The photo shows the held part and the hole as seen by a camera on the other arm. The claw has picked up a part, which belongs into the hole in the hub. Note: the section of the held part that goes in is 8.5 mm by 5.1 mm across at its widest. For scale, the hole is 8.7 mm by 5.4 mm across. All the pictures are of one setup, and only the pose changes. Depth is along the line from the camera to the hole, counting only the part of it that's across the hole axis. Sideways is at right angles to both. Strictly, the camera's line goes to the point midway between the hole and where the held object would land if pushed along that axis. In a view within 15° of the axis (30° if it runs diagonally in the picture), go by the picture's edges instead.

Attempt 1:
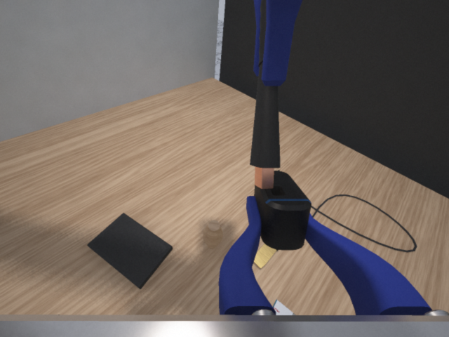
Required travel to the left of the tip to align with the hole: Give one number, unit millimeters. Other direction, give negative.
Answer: -5.6

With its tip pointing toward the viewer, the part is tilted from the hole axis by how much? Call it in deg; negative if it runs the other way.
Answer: 14

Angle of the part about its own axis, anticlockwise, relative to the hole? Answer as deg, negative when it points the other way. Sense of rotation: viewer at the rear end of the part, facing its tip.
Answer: 11

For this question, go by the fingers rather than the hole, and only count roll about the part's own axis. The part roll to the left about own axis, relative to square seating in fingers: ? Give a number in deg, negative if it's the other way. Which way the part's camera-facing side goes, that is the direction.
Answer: -10

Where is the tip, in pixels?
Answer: [263, 186]

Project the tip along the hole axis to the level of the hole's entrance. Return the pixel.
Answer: [263, 190]

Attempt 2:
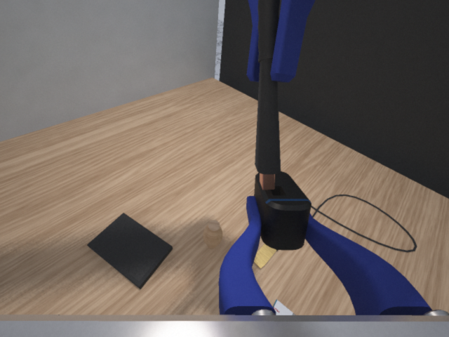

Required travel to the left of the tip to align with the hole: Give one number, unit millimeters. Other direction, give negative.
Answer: -4.4

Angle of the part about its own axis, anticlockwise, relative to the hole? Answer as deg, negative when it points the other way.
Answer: -1

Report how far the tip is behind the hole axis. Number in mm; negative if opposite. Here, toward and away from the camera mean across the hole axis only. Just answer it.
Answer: 3.1

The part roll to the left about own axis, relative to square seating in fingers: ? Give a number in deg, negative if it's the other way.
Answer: 27

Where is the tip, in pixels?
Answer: [266, 185]

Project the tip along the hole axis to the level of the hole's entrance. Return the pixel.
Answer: [266, 186]

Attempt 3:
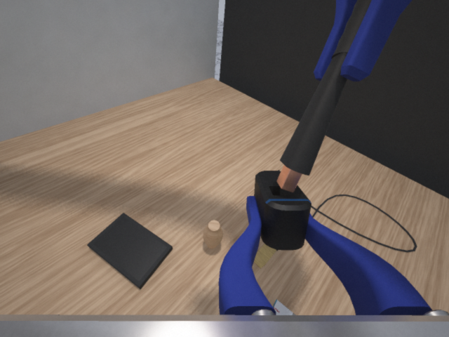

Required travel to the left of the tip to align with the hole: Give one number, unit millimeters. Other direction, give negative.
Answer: 2.7

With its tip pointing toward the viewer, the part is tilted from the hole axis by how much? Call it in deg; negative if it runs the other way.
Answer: 10

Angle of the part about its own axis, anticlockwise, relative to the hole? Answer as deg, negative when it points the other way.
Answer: -3

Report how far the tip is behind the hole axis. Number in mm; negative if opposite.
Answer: -2.1

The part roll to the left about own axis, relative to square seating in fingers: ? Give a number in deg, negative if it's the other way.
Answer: 12

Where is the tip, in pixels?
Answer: [284, 186]

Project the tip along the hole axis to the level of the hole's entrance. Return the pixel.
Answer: [283, 193]

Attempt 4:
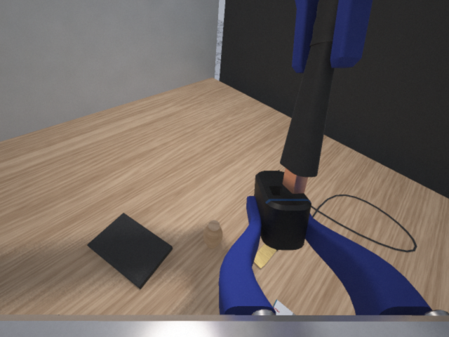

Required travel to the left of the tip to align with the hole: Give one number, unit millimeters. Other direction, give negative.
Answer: 5.9

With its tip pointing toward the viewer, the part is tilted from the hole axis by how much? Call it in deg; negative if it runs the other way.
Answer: 0

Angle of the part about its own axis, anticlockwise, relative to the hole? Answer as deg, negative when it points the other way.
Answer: 12

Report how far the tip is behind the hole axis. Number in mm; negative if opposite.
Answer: -2.5

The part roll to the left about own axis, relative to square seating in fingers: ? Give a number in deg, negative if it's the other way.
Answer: 13

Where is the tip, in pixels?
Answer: [292, 188]

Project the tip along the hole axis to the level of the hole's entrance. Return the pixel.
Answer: [291, 195]

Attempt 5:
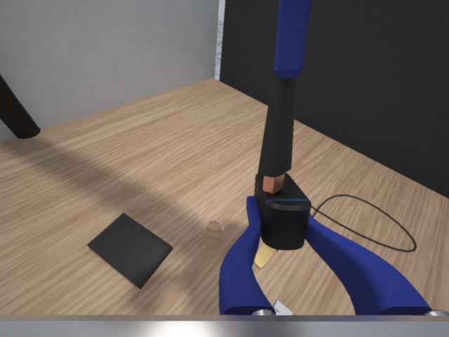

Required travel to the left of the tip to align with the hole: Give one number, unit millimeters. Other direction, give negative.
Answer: -1.8

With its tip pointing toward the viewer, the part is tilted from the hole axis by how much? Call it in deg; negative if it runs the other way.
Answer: -1

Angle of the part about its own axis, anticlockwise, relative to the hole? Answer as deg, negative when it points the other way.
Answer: -42

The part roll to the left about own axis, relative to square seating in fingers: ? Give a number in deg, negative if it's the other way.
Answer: 26

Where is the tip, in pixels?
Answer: [272, 188]

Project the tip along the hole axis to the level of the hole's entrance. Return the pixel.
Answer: [272, 190]

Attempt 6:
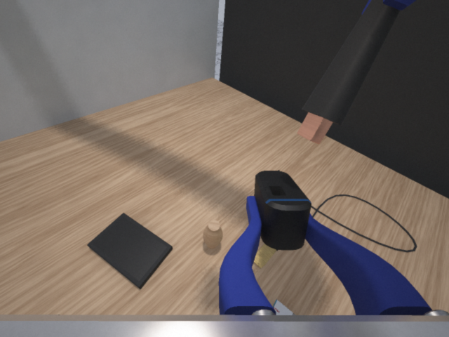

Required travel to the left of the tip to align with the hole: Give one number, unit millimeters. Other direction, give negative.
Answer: 8.8

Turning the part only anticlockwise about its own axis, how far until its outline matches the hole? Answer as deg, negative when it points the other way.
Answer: -18

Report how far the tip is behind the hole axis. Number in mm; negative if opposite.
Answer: 3.4

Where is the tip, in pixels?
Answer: [307, 138]

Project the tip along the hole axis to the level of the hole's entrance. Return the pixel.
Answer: [299, 190]
